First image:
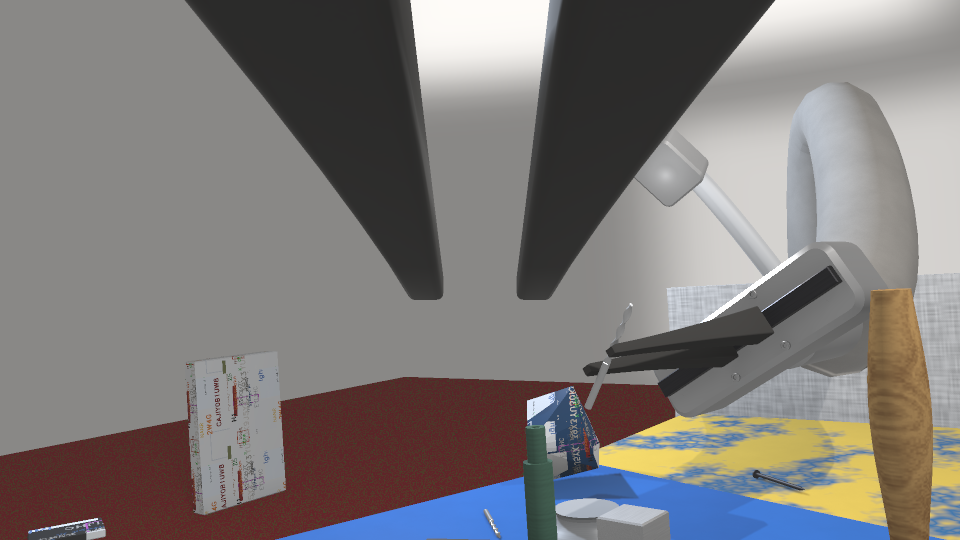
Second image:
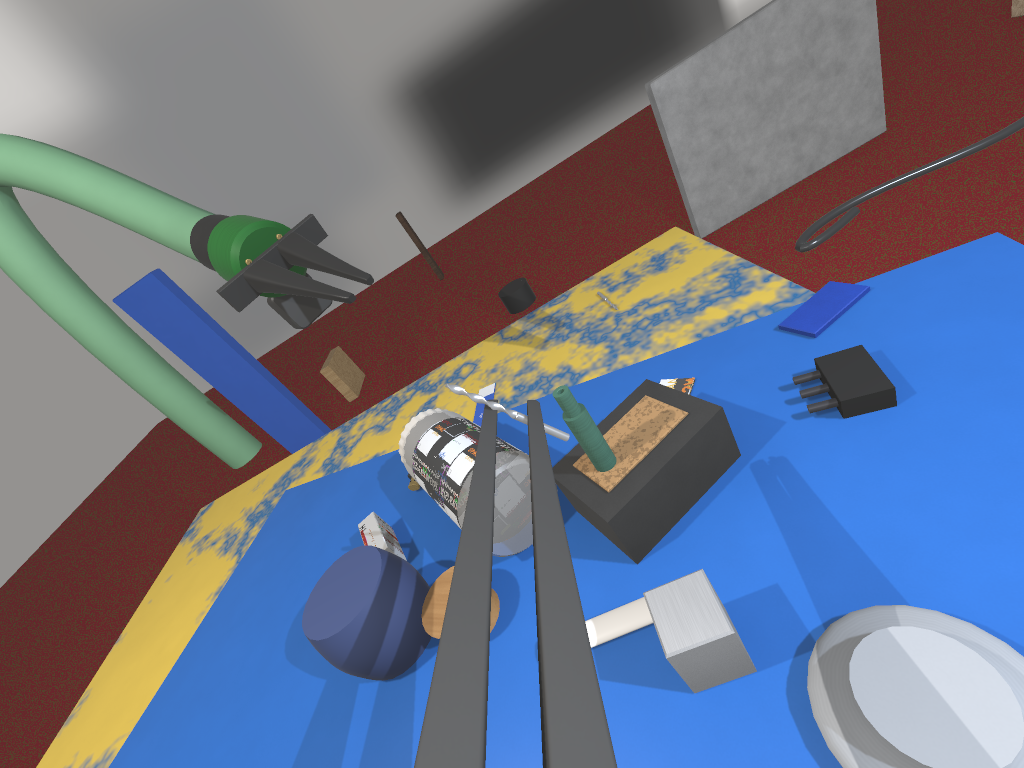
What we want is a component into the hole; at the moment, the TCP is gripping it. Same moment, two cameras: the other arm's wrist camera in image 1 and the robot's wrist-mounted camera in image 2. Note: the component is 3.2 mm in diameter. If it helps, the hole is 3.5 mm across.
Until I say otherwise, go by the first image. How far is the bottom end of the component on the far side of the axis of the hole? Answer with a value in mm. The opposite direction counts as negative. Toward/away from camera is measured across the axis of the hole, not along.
27
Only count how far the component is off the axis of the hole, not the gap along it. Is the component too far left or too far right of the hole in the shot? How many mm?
Right, 23 mm
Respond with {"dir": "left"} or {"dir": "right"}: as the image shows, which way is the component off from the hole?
{"dir": "right"}
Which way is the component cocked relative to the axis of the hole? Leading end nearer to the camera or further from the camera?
Further
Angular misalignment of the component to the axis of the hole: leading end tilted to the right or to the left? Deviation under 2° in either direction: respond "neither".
Left
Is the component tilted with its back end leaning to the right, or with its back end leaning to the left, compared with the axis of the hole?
Right
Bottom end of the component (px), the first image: [587, 407]
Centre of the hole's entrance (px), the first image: [535, 426]
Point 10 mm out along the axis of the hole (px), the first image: [533, 402]
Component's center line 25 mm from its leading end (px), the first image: [607, 360]
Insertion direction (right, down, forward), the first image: [0.07, 1.00, -0.01]
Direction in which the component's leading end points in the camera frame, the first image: [-0.29, 0.88, 0.37]
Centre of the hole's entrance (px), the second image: [560, 391]
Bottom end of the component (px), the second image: [567, 438]
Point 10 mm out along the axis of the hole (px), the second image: [550, 375]
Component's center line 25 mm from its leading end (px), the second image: [513, 414]
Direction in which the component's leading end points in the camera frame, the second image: [0.87, 0.40, 0.28]
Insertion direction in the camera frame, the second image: [0.49, 0.71, 0.50]
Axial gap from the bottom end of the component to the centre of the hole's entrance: 2 mm
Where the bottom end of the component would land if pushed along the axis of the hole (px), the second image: [570, 441]
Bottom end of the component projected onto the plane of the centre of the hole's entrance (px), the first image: [588, 412]
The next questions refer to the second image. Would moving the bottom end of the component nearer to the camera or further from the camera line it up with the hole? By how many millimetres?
35 mm further
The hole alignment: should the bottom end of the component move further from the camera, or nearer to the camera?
Further
